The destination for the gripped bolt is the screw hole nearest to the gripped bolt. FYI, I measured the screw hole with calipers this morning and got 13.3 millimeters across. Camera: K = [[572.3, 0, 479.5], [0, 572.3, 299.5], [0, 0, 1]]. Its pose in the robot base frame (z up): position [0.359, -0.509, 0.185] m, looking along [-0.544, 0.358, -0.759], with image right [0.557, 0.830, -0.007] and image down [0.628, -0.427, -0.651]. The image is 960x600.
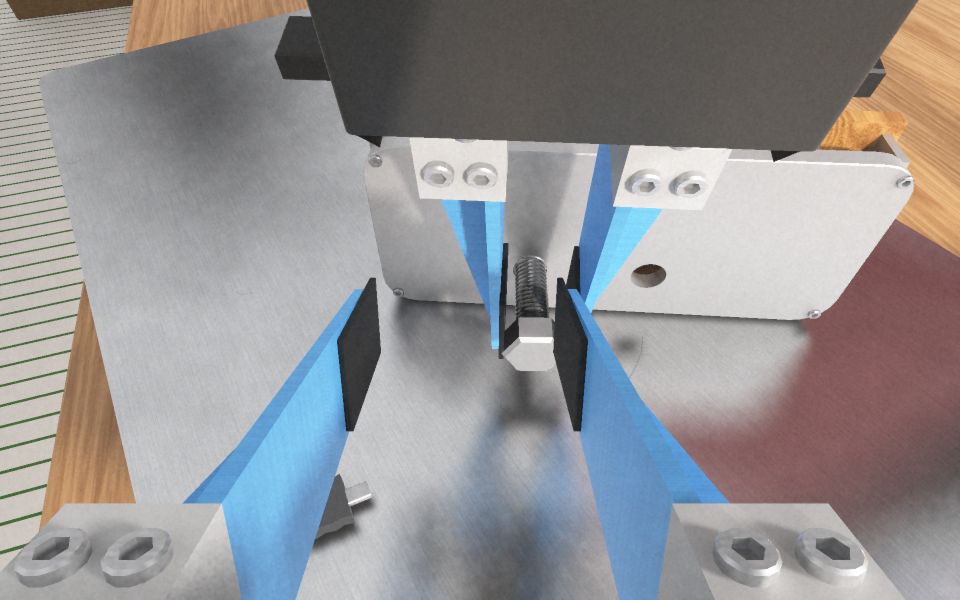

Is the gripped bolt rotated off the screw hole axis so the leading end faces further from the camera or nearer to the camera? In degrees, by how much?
0°

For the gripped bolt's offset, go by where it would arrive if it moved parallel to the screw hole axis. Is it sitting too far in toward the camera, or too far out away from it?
Too far in toward the camera

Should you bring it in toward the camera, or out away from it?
Out away from it

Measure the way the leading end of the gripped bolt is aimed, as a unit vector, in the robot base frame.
[-0.81, 0.58, 0.00]

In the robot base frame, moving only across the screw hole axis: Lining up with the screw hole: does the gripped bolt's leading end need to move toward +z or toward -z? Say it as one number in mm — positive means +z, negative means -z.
-5

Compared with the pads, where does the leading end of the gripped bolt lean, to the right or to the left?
left

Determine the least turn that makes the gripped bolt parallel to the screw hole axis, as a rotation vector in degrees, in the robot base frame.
[0, 0, -3]

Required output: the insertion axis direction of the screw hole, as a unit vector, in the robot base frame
[-0.79, 0.62, 0.00]

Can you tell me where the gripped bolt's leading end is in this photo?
[530, 265]

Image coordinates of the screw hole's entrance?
[529, 270]

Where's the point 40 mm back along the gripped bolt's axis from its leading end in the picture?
[533, 351]

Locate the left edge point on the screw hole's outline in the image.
[512, 270]

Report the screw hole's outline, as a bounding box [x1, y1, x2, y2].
[512, 258, 547, 281]

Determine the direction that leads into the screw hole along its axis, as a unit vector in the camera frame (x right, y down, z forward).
[0.08, -0.76, 0.65]

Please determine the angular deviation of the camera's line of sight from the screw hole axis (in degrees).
46°

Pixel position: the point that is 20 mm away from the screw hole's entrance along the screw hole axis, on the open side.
[528, 309]

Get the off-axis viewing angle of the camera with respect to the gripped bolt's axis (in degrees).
46°

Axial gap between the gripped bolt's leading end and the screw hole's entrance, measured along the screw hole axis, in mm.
3 mm

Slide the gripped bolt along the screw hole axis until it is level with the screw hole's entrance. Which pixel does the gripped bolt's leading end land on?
[530, 260]

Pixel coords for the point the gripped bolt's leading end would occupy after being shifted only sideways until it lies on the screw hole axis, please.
[529, 275]

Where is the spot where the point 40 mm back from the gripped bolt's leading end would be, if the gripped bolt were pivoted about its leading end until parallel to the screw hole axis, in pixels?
[528, 351]

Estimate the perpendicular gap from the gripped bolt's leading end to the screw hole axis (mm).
5 mm
